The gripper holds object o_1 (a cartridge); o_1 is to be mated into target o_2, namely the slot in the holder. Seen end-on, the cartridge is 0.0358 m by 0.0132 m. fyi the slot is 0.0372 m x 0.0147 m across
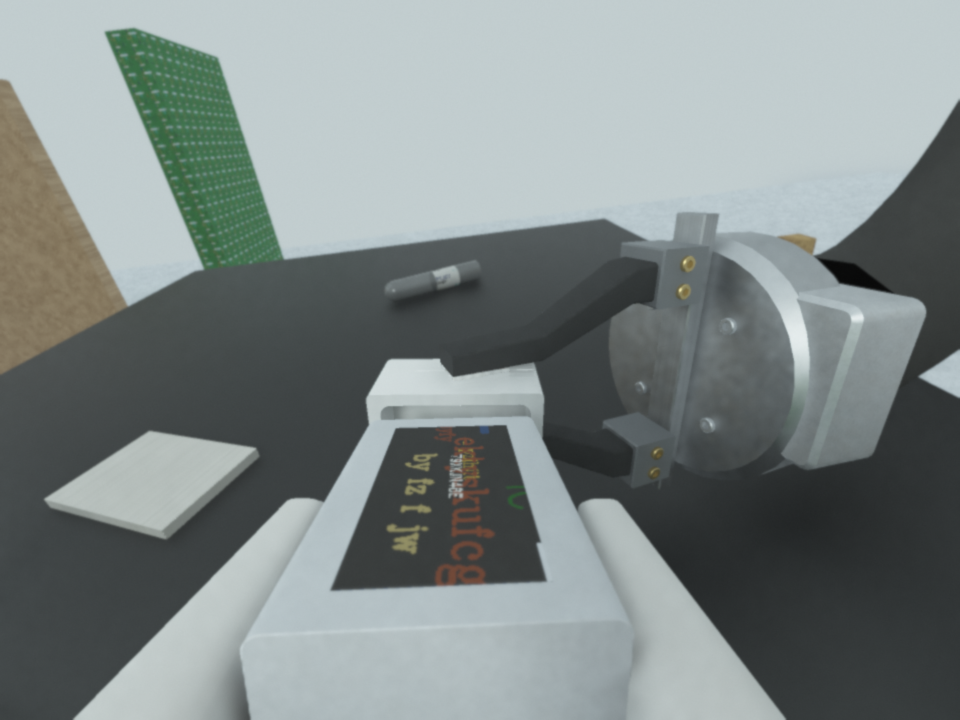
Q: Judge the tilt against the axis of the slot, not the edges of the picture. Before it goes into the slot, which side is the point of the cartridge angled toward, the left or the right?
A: It's angled toward the left.

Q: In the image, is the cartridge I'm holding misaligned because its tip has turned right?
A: No

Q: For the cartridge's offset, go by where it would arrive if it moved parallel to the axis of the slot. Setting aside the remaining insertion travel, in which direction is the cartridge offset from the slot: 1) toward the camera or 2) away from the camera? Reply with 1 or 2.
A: 1

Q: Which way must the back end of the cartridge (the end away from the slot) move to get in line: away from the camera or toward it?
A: Away from the camera

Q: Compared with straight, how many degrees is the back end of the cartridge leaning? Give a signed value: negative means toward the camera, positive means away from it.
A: -10°

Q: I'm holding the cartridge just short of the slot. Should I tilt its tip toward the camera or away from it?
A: Toward the camera.
